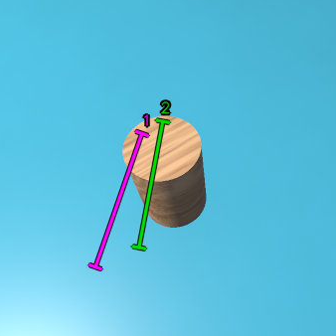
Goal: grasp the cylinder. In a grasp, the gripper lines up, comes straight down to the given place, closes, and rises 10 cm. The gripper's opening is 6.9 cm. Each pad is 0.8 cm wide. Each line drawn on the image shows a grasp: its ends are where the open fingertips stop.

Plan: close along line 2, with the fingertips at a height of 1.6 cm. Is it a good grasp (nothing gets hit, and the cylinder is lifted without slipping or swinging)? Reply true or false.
true
